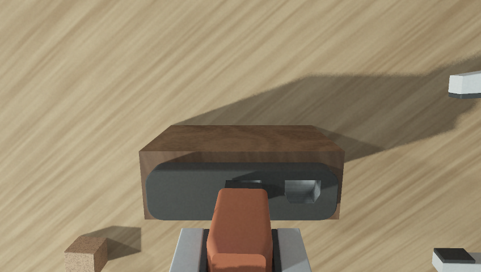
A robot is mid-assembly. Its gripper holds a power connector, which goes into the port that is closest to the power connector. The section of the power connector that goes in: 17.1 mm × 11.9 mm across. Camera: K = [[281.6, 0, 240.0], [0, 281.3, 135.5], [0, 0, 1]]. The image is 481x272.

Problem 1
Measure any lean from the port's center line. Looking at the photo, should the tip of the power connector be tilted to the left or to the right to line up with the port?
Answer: To the left.
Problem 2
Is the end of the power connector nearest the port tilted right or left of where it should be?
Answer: right
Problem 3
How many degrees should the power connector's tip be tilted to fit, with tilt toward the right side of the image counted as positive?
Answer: -2.3°
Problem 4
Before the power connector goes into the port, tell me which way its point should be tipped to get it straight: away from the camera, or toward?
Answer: Away
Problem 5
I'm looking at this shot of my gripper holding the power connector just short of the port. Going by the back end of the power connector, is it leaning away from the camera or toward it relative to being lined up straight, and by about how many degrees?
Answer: Away from the camera, 2.7°
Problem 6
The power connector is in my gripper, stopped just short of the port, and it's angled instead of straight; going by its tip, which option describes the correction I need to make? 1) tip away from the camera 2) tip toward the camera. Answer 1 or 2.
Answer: 1
